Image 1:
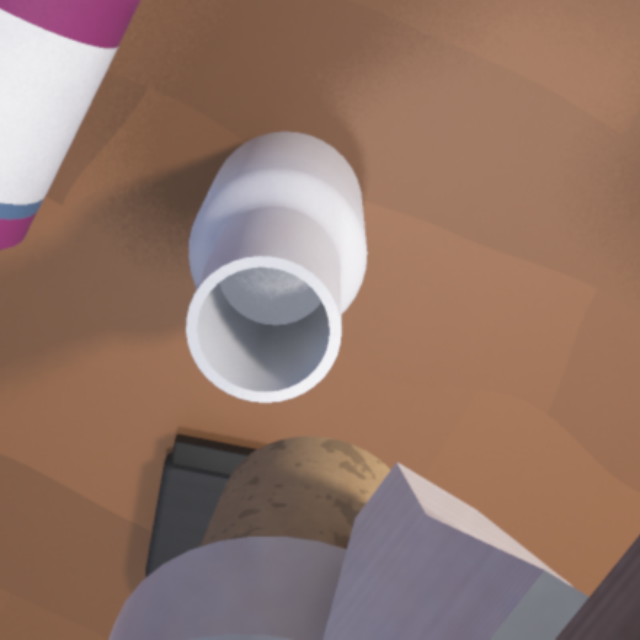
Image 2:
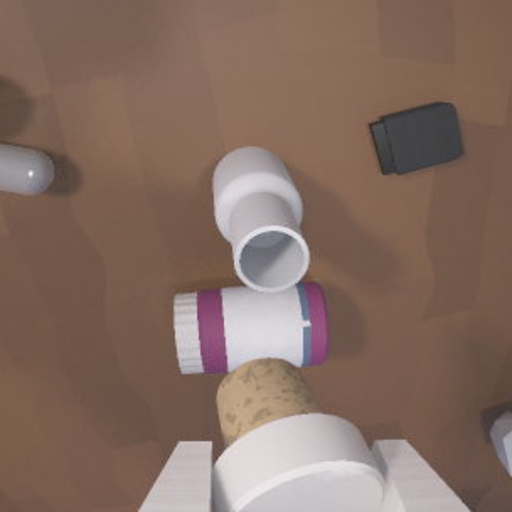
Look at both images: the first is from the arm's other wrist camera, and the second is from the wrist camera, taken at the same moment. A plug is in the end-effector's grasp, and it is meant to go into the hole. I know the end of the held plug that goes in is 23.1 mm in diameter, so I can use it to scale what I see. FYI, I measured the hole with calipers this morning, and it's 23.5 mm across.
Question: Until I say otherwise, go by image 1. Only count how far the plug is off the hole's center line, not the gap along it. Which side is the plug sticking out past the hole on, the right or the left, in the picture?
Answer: right
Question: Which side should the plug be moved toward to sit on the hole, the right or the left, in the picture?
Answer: left
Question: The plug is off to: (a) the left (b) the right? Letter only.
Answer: b
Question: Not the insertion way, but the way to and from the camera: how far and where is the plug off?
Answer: 8.2 mm too close to the camera
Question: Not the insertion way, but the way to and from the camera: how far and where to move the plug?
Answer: 8.2 mm farther from the camera
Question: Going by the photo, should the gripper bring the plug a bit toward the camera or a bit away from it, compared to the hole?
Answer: A bit away from the camera, 8.2 mm.
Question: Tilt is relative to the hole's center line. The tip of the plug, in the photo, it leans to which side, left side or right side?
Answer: right
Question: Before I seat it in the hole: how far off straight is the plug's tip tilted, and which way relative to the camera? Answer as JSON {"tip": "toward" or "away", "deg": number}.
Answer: {"tip": "toward", "deg": 8}
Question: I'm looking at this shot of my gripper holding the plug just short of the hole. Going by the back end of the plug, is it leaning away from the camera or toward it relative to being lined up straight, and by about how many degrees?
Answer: Away from the camera, 8°
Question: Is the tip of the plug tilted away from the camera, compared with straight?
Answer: No
